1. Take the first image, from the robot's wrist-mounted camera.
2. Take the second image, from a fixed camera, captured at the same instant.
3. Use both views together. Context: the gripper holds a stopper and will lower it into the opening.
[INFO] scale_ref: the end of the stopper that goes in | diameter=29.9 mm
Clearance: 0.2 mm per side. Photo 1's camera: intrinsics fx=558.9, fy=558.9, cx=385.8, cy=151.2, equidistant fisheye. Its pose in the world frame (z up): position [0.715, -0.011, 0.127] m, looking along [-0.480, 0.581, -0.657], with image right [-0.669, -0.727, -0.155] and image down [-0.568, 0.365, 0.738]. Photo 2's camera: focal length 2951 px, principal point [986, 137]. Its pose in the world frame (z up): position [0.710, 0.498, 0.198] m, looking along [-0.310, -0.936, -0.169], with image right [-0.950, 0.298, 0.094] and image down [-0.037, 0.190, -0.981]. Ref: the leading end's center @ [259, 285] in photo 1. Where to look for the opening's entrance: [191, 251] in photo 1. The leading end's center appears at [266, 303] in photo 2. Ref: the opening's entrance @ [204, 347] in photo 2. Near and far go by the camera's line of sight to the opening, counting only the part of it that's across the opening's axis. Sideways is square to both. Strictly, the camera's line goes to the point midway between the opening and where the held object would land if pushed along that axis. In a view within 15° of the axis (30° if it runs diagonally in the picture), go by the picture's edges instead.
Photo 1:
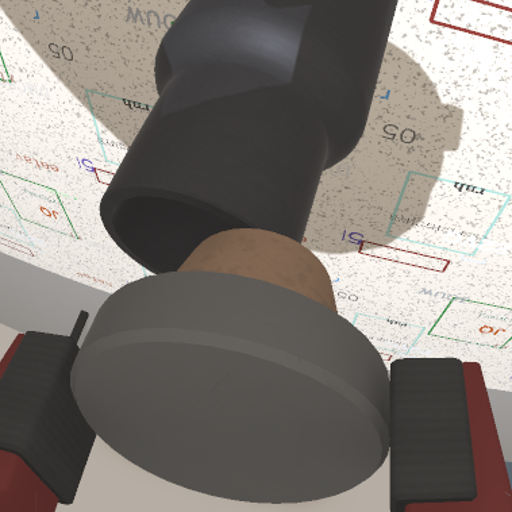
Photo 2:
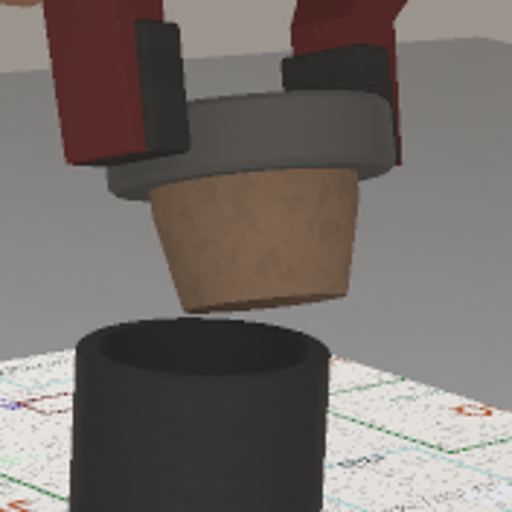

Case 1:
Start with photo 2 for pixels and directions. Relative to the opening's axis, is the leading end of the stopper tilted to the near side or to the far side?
near side

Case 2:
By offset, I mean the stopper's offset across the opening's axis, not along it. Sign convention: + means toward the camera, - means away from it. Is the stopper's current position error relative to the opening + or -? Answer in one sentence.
The error is -.

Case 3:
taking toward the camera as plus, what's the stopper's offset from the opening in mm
-10.9 mm

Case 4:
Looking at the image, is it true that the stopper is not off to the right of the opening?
No

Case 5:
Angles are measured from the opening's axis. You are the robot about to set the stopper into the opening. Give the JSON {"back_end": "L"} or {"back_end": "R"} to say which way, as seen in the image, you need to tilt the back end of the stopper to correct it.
{"back_end": "R"}

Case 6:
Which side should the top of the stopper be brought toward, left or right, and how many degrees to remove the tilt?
Right, 8°
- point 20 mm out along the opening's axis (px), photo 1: [151, 356]
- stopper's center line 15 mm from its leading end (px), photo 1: [241, 358]
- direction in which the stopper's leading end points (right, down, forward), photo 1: [0.00, -0.51, 0.86]
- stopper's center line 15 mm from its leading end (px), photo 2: [256, 203]
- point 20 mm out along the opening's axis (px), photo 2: [211, 212]
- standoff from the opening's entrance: 4.1 mm
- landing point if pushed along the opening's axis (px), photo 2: [264, 330]
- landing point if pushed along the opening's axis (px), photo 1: [265, 264]

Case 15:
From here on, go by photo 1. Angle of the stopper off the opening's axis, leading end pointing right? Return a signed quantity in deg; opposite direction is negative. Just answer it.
-1

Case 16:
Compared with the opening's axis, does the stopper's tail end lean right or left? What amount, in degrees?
right, 1 deg

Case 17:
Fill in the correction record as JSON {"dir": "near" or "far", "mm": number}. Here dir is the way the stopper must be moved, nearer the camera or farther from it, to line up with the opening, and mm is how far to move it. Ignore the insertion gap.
{"dir": "far", "mm": 5.6}

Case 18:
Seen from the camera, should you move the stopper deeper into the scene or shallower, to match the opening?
Deeper
